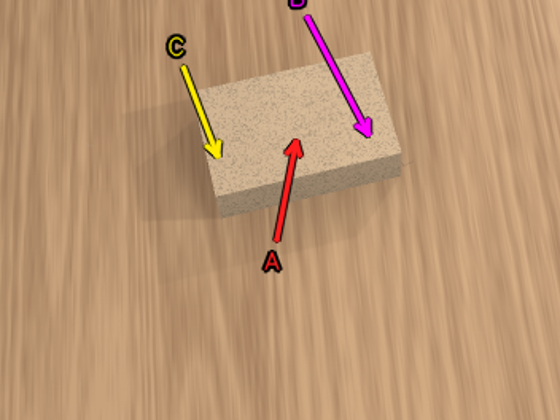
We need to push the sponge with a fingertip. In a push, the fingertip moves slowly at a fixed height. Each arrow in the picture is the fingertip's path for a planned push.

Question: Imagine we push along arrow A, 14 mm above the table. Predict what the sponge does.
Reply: It slides along with almost no turn.
